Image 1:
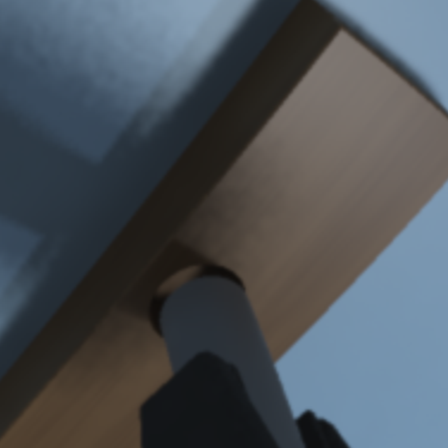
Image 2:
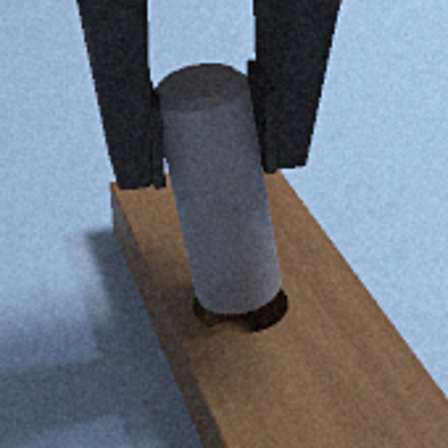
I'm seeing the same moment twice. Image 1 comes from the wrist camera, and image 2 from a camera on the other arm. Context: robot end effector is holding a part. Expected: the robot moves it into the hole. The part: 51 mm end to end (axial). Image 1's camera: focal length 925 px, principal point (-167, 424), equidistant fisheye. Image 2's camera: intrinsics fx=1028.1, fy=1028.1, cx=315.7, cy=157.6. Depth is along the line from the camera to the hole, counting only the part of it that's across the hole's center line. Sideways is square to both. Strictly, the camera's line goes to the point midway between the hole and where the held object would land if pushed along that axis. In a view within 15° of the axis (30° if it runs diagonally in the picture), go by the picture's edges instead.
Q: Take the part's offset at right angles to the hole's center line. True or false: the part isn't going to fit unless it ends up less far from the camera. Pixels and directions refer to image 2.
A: True
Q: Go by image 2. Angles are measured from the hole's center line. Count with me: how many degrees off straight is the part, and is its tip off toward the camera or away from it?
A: 1.5 degrees, away from the camera.
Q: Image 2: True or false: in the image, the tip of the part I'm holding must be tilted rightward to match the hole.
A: False
